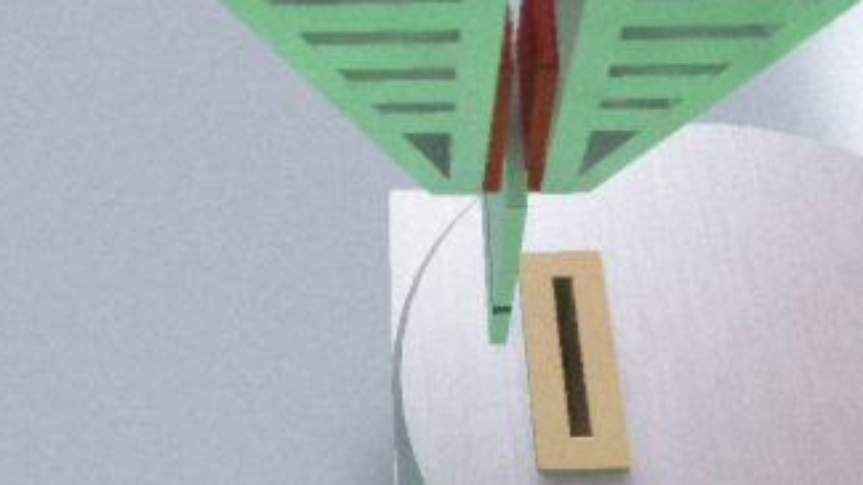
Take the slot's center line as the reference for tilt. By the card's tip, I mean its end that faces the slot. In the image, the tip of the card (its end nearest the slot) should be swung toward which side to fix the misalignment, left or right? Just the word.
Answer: right
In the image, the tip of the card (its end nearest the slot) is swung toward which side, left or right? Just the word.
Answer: left
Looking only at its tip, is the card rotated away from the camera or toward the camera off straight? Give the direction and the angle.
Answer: Away from the camera, 8.9°
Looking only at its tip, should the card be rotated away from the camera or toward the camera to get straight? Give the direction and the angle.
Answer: Toward the camera, 8.9°
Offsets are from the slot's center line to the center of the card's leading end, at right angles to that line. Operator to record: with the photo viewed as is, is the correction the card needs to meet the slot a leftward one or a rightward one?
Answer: Rightward
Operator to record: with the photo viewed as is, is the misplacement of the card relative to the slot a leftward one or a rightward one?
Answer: Leftward
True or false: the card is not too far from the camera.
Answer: False
